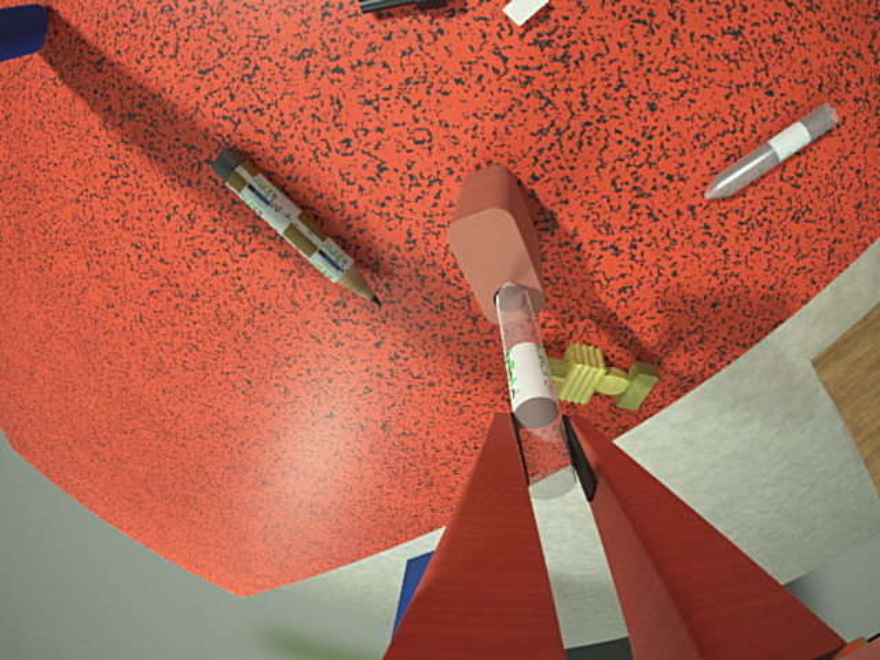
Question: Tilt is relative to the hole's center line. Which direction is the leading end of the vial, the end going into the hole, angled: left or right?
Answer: left
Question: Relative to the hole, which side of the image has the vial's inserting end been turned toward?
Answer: Left
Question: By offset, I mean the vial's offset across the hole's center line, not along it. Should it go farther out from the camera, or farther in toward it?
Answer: Farther out from the camera, 8 mm.
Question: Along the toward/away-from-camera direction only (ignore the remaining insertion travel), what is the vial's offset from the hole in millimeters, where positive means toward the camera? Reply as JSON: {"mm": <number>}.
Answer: {"mm": 8}
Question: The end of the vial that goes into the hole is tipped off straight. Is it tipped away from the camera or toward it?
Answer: away
